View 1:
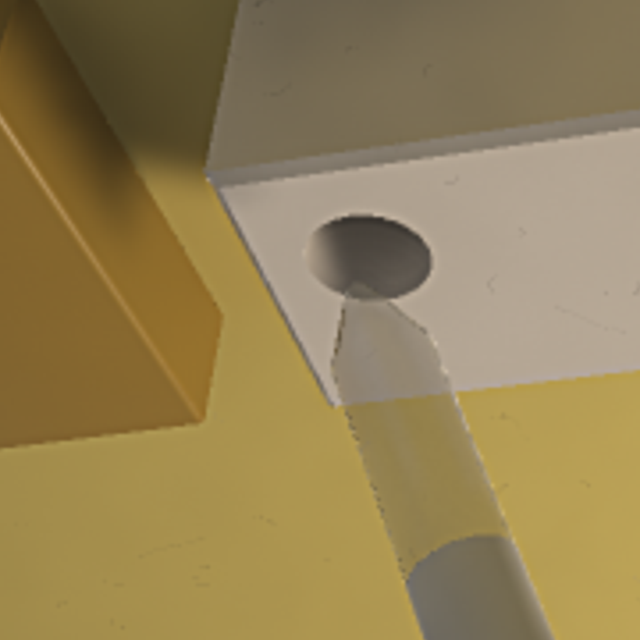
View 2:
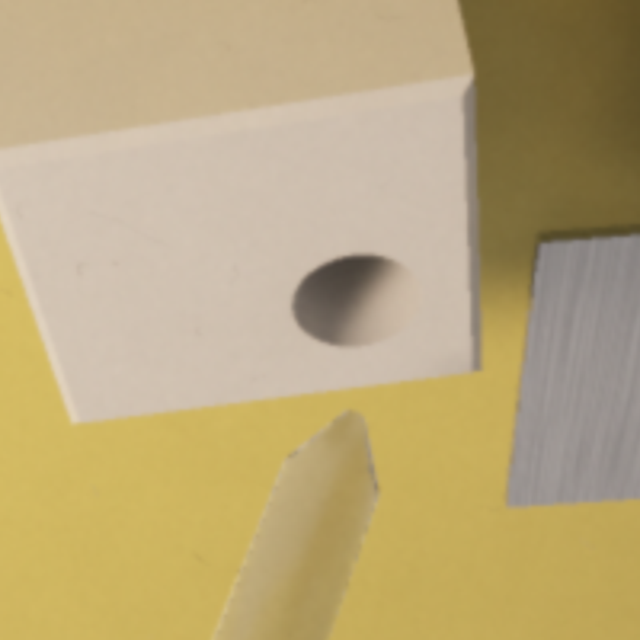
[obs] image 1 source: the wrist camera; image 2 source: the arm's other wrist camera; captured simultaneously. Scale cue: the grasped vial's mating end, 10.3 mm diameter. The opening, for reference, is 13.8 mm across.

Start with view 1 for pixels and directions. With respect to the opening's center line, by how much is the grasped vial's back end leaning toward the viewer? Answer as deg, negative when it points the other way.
4
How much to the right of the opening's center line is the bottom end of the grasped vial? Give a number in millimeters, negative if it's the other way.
-0.7
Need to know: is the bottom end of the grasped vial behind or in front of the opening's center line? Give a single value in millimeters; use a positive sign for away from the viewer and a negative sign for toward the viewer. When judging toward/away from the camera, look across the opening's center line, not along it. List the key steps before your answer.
View 1: tip at (357, 291), opening at (368, 259)
View 2: tip at (353, 418), opening at (356, 302)
Let g be the gap along the axis, d the offset away from view 1's camera, and s the offset to the right in view 1
s ≈ -0.7 mm
In view 1 it looks 3.3 mm out along the axis: 0.75 g + 0.66 d = 3.3
In view 2 it looks 12.1 mm out along the axis: 0.71 g - 0.66 d - 0.26 s = 12.1
Solving: g = 10.4 mm, d = -6.8 mm
Final answer: -6.8
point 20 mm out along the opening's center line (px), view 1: (352, 407)
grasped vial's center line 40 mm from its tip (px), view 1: (482, 621)
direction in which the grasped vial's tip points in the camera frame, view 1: [-0.35, -0.74, 0.58]
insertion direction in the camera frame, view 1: [0.00, -0.79, 0.61]
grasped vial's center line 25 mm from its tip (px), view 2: (284, 603)
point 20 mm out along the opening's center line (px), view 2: (374, 445)
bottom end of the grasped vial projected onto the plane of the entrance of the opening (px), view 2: (345, 347)
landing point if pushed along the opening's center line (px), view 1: (366, 215)
